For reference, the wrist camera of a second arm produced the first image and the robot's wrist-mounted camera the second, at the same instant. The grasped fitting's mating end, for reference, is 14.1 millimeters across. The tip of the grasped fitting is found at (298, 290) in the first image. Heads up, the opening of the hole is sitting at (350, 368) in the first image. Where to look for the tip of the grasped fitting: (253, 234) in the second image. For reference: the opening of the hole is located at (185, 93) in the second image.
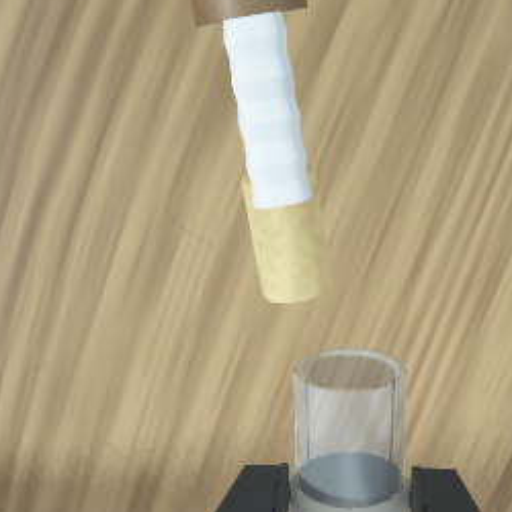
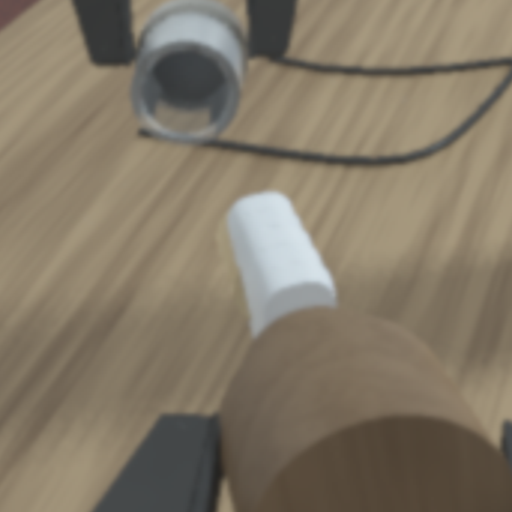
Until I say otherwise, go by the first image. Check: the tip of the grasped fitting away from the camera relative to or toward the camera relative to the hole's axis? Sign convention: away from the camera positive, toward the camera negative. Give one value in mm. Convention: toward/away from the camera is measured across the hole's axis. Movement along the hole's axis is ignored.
26
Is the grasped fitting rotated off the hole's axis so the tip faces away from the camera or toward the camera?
away
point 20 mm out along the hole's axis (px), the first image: (352, 257)
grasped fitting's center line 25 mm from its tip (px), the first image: (277, 170)
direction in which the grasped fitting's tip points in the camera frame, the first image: [0.13, 0.87, 0.48]
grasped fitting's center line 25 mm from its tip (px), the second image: (277, 288)
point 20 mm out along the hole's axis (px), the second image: (178, 129)
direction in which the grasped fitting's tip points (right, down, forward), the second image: [-0.23, -0.45, 0.86]
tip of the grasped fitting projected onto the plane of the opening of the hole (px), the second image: (253, 222)
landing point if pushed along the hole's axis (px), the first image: (298, 317)
